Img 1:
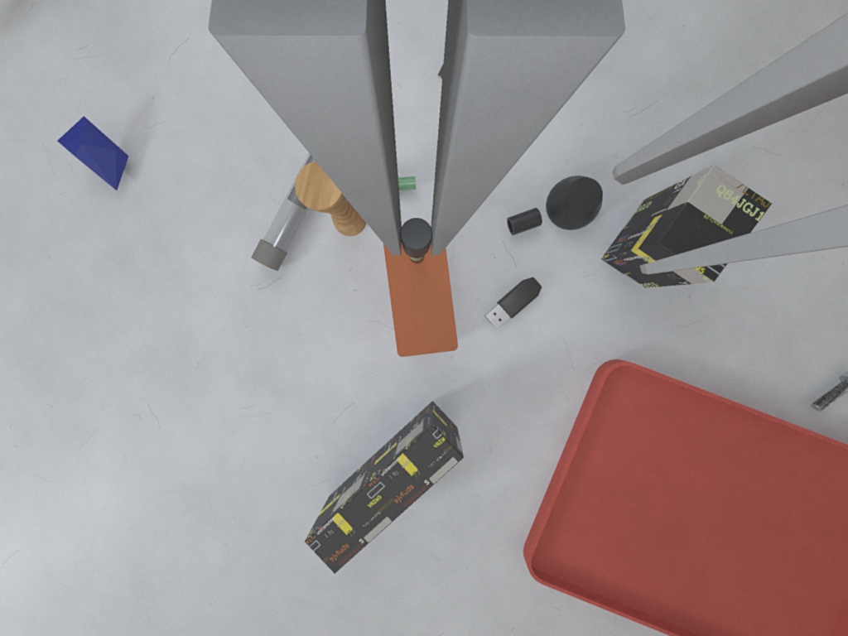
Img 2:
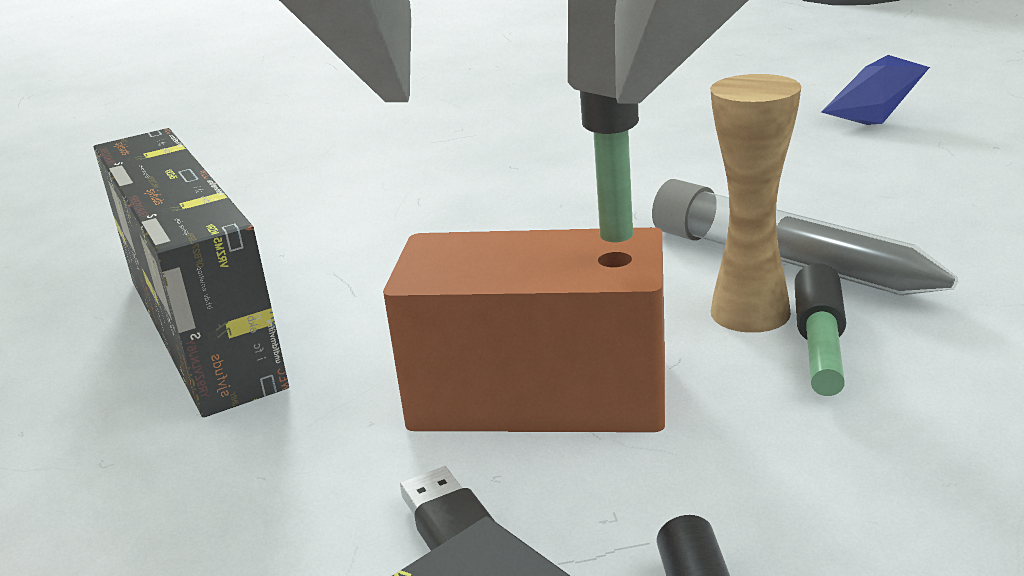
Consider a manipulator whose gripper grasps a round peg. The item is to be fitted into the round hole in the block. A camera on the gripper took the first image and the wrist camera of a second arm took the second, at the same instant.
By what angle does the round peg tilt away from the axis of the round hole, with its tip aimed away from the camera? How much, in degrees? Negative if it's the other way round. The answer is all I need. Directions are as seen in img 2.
2
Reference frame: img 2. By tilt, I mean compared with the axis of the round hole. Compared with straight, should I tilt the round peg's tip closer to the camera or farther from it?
Closer to the camera.
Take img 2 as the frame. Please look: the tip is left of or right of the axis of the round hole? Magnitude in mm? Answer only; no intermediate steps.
right, 1 mm
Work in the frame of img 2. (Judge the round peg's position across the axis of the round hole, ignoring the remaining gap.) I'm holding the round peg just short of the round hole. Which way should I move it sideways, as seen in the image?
Left.
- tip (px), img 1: x=416, y=253
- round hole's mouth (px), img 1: x=417, y=256
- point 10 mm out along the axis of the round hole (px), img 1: x=416, y=253
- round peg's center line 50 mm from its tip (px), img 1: x=416, y=235
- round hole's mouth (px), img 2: x=614, y=259
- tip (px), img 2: x=616, y=234
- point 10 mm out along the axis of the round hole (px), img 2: x=613, y=223
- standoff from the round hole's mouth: 7 mm
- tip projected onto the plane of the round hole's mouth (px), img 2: x=617, y=259
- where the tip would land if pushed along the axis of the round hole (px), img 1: x=416, y=255
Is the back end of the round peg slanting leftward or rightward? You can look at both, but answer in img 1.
It slants rightward.
